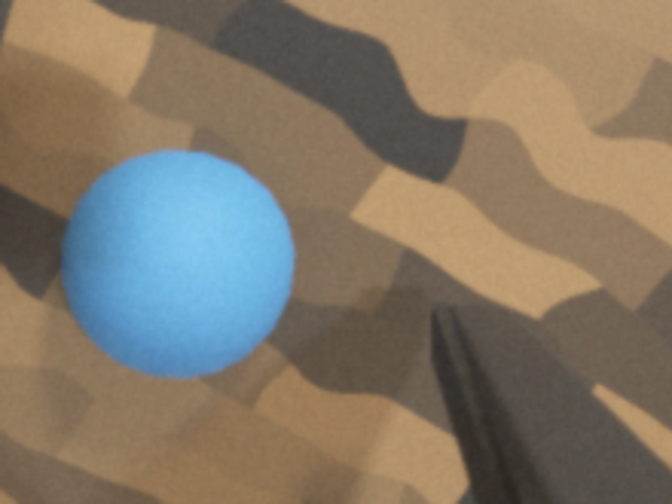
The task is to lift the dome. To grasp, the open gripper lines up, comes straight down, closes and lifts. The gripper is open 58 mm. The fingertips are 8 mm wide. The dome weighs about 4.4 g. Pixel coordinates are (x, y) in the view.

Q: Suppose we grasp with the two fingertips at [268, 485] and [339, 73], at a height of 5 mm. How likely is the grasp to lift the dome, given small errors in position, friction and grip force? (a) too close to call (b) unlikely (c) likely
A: b
